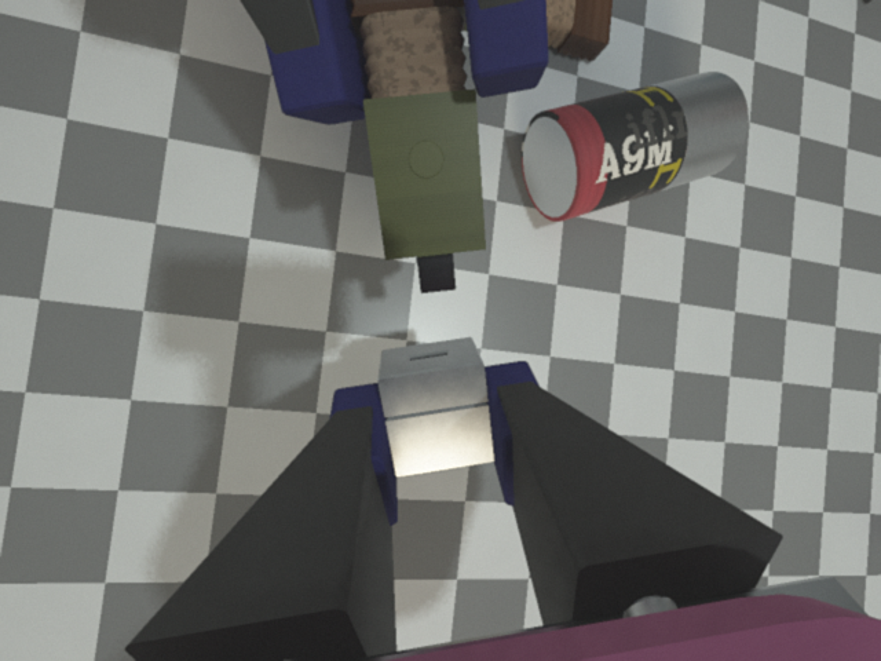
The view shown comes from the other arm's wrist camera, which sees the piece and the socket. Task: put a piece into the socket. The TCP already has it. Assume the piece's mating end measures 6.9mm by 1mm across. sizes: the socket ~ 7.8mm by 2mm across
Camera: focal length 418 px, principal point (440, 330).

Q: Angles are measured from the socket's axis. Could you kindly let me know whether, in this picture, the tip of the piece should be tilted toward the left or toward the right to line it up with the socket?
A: The tip should be tilted toward the right.
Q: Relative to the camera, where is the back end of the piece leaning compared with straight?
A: Away from the camera
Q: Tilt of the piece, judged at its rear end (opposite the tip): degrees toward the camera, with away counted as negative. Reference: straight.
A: -2°
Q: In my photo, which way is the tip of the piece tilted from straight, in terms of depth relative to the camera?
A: Toward the camera
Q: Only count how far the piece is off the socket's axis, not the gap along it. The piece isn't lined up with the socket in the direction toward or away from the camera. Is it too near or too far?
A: Too near
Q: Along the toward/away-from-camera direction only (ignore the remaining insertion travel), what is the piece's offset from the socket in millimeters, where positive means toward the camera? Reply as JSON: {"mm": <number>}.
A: {"mm": 3}
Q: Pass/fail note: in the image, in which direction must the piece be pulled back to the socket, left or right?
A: Left
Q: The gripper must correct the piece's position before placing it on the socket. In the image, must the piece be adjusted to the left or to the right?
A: To the left
